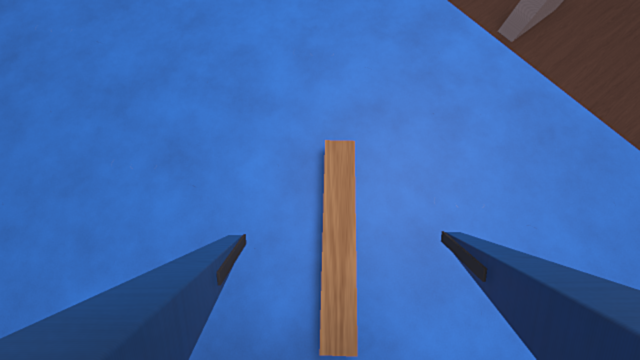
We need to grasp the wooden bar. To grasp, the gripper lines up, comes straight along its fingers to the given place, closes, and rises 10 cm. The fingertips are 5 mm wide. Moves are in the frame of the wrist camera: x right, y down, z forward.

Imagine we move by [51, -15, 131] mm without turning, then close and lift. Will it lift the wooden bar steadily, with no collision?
No

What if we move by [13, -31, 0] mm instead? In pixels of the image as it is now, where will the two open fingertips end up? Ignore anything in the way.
[273, 173] and [468, 170]

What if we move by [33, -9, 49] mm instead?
[316, 208] and [456, 206]

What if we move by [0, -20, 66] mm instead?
[271, 191] and [399, 189]

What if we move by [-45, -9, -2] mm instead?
[149, 220] and [347, 217]

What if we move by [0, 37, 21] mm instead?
[256, 295] and [423, 293]

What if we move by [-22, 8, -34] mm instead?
[156, 284] and [423, 281]

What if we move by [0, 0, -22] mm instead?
[230, 251] and [466, 248]

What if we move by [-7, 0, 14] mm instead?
[239, 233] and [414, 230]
